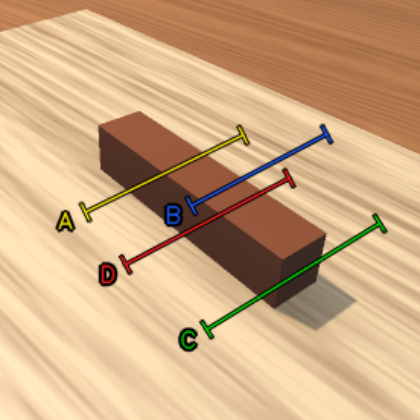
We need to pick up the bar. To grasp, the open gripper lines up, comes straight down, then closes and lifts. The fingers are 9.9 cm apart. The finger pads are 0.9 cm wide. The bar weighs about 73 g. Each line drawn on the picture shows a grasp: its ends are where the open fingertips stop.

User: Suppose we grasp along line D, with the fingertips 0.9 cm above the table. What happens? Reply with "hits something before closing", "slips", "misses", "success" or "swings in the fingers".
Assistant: success
